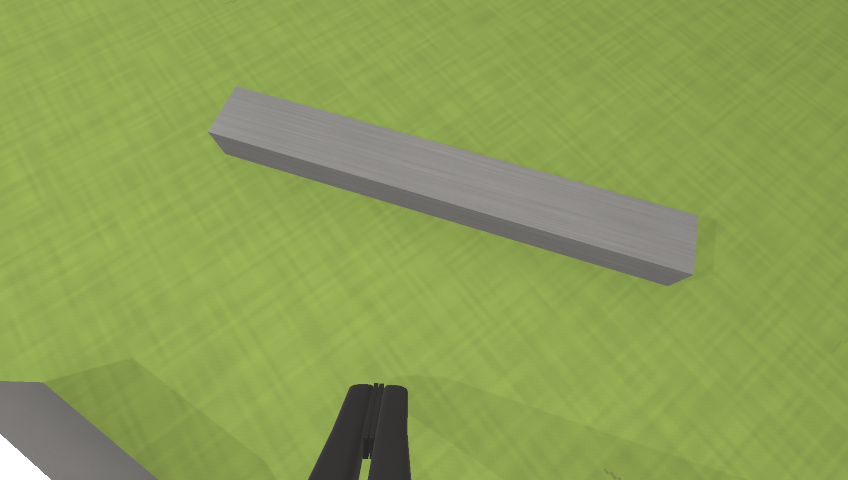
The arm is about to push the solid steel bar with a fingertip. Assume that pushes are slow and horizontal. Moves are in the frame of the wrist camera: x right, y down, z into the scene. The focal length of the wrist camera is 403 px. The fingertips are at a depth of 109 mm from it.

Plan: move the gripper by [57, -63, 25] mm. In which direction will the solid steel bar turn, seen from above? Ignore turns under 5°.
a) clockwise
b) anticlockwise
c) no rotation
b

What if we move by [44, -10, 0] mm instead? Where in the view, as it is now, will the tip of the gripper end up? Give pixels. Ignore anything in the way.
[542, 354]

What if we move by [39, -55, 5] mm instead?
[518, 191]

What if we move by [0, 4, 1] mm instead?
[379, 404]
